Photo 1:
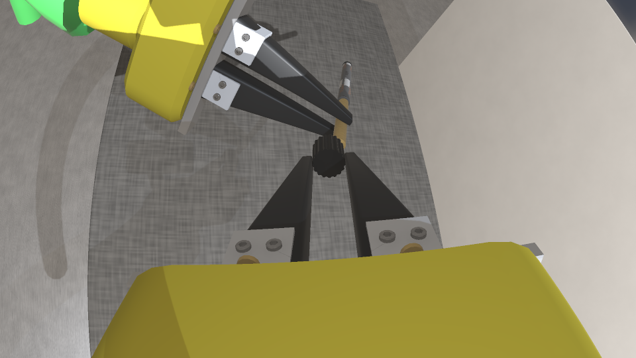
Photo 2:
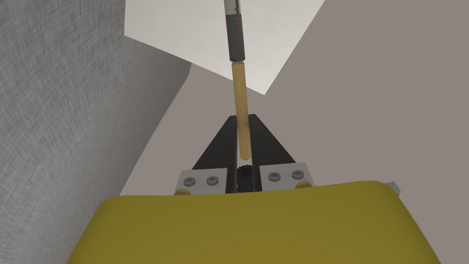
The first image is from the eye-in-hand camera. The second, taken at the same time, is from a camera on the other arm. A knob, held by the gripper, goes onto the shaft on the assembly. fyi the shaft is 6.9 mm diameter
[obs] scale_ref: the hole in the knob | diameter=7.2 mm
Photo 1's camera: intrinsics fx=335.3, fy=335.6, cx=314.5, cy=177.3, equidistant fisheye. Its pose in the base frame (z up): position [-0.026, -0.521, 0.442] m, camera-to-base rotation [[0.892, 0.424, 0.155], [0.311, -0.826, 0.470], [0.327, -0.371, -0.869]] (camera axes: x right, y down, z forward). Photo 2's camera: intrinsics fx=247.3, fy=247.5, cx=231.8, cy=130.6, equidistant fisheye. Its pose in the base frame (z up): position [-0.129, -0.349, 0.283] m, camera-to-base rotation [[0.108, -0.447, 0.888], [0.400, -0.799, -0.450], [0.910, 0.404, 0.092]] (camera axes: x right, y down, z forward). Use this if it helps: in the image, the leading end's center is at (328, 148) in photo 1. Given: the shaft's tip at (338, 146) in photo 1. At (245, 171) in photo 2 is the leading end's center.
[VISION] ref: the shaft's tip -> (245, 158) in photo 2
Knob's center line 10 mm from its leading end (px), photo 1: (328, 158)
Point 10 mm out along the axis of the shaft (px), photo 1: (337, 156)
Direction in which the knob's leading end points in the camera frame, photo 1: [0.01, -0.52, 0.85]
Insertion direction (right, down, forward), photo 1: [0.11, -0.54, 0.83]
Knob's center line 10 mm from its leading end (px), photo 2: (248, 183)
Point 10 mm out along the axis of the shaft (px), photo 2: (246, 171)
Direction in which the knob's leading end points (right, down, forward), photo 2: [-0.17, -0.85, -0.50]
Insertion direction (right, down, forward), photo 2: [-0.09, -0.89, -0.44]
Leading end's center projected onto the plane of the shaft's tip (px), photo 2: (245, 163)
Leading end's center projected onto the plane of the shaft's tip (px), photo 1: (329, 141)
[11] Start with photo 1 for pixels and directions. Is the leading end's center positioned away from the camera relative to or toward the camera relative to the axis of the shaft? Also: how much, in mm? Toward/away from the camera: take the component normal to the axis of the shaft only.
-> Toward, 1.7 mm
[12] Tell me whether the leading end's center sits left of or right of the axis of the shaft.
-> Left
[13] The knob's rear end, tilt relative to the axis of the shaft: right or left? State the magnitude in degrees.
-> Right, 6°
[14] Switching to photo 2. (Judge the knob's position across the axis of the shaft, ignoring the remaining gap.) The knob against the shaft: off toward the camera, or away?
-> toward the camera
